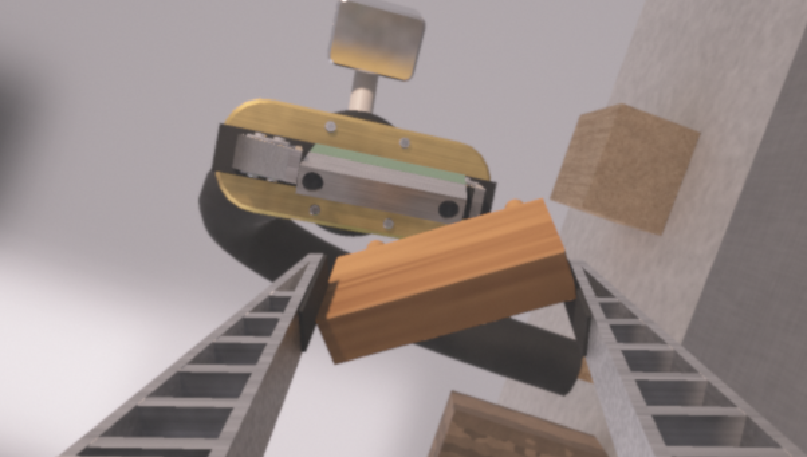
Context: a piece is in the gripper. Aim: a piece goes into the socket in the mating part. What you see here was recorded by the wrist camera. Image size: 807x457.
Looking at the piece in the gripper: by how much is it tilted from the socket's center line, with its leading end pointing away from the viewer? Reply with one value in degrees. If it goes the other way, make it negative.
0

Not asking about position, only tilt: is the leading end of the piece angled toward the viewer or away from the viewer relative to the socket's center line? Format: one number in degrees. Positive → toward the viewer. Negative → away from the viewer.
0

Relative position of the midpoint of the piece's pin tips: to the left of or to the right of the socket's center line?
Right

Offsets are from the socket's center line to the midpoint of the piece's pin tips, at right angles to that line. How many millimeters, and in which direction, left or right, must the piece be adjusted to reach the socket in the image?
20 mm, left

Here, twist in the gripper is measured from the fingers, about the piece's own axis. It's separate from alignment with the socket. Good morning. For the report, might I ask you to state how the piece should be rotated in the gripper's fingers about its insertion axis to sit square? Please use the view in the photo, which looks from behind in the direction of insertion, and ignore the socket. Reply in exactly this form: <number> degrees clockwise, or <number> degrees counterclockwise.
18 degrees clockwise

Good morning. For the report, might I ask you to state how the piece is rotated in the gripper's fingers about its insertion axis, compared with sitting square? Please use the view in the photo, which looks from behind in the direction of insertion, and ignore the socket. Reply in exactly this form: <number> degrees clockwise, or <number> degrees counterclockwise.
18 degrees counterclockwise

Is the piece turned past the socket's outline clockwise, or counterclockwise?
counterclockwise

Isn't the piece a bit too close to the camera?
No
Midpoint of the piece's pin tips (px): (445, 228)
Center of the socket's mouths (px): (381, 196)
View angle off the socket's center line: 19 deg
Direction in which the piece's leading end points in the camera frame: [-0.01, -0.38, 0.92]
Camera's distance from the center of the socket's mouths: 20.4 cm
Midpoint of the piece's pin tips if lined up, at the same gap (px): (377, 209)
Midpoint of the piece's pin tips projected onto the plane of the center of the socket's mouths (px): (445, 214)
